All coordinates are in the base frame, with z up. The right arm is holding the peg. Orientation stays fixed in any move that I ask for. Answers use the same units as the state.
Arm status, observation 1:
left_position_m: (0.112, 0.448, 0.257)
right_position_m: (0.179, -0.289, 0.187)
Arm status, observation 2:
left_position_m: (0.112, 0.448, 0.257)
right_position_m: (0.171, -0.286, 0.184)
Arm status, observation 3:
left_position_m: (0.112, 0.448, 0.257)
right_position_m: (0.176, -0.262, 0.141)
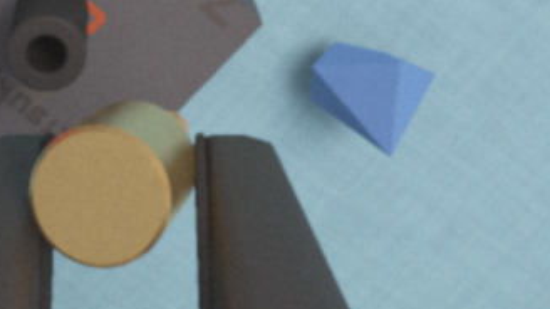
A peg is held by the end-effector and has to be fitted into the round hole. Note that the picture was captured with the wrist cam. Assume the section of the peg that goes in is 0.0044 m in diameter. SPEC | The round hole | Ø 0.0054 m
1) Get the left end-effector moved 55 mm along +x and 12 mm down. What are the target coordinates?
(0.167, 0.448, 0.245)
